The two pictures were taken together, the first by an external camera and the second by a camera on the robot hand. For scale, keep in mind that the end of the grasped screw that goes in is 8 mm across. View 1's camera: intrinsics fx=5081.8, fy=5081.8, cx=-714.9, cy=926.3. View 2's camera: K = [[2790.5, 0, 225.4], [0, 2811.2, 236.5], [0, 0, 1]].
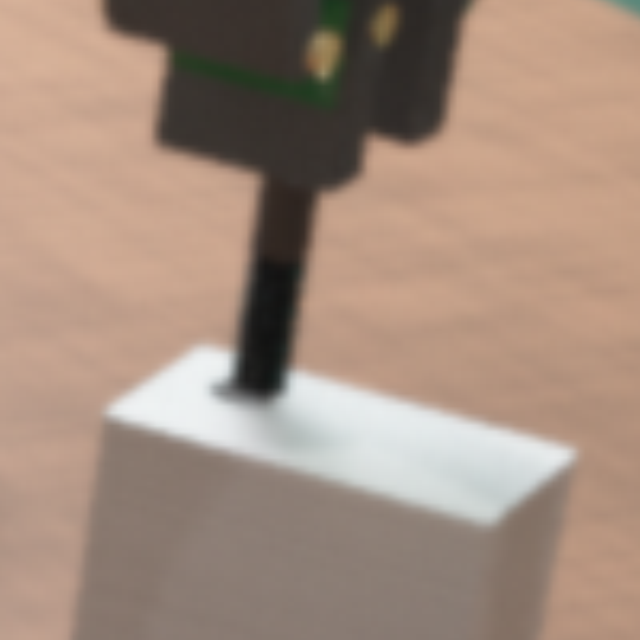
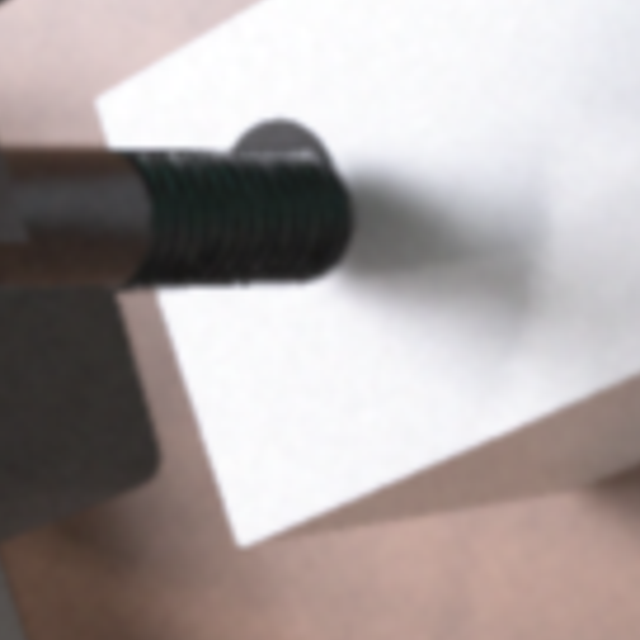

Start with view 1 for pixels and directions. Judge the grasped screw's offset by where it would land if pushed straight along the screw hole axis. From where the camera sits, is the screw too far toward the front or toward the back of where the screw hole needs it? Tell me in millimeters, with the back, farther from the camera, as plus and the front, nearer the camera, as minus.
-3.4 mm
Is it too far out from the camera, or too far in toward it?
Too far in toward the camera, 3.4 mm.
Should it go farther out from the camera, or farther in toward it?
Farther out from the camera, 3.4 mm.
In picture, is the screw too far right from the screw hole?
Yes
